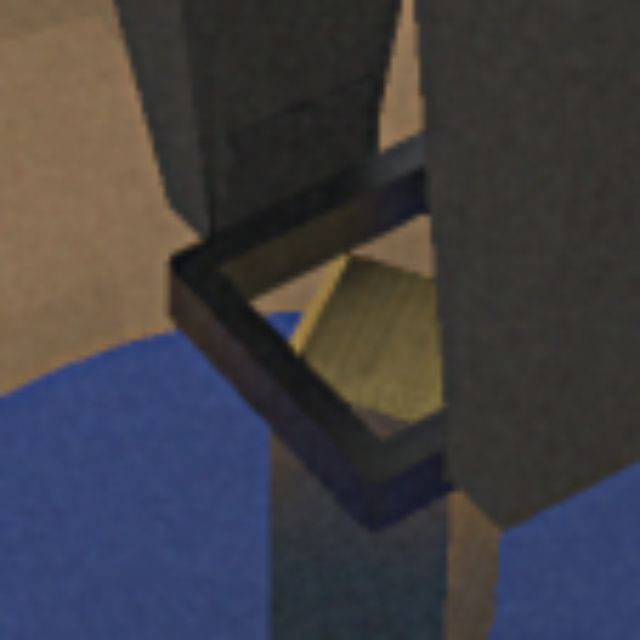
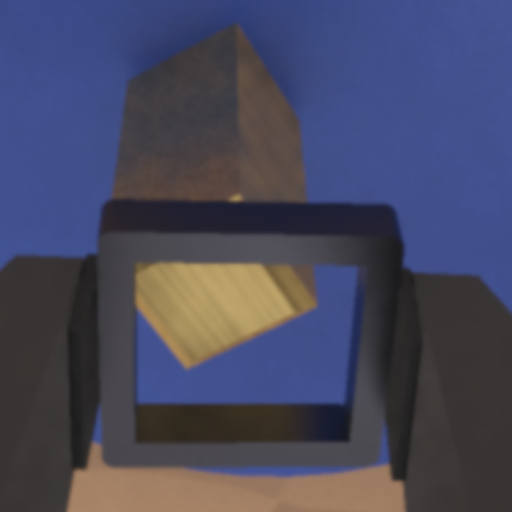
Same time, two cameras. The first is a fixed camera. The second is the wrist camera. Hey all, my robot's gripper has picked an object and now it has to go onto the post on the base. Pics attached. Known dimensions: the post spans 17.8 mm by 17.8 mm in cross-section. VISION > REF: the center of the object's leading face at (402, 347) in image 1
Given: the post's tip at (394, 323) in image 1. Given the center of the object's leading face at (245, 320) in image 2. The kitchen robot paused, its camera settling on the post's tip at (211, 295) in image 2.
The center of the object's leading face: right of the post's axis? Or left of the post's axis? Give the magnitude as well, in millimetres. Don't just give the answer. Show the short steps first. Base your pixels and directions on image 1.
Leading end at (402, 347), post at (394, 323)
Gap along the axis ≈ 1.6 mm
Pushed straight on, it lands at (402, 359)
Its miss has a component of 8.6 px right
Scale that way ≈ 10.94 px/mm
Offset = 8.6 / 10.94 = 0.8 mm
=> 0.8 mm right

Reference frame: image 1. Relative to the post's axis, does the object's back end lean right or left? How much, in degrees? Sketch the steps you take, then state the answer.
Leading end at (402, 347)
10 mm back along its center line: (407, 270)
If it were straight, that would be at (405, 269)
The difference has a component of 2.1 px right
At about 11.25 px/mm, that's 2.1 / 11.25 = 0.2 mm
Its back end leans asin(0.2 / 10) = 1° that way, so its leading end points left
=> 1° right

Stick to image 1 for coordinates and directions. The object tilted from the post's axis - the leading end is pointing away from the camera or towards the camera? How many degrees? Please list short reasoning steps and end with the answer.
Leading end at (402, 347)
10 mm back along its center line: (407, 270)
If it were straight, that would be at (405, 269)
The difference has a component of 0.5 px towards the camera
At about 8.11 px/mm, that's 0.5 / 8.11 = 0.1 mm
Its back end leans asin(0.1 / 10) = 1° that way, so its leading end points away from the camera
=> 1° away

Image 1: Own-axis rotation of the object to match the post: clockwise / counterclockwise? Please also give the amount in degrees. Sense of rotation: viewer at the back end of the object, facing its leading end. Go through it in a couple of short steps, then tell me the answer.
Across its leading end, its midline runs from (261, 421) to (537, 276)
Matched to the post, that would run from (342, 472) to (458, 231)
So it's rolled about 33° clockwise
=> 33° counterclockwise

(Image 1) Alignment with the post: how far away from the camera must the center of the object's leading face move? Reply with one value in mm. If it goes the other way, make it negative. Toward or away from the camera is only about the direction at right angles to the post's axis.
+4.4

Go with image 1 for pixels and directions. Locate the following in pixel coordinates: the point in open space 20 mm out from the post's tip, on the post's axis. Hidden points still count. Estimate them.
(400, 166)

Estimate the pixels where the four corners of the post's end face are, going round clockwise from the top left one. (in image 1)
(350, 253), (489, 294), (441, 397), (298, 353)

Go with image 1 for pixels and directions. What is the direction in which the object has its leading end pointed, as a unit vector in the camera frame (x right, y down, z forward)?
[0.02, 0.82, 0.58]

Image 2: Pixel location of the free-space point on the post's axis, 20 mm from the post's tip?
(210, 412)

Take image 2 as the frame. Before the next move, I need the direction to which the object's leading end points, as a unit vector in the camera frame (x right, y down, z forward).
[-0.09, -0.53, 0.84]

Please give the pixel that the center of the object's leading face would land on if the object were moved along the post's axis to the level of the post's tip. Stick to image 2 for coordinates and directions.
(245, 312)
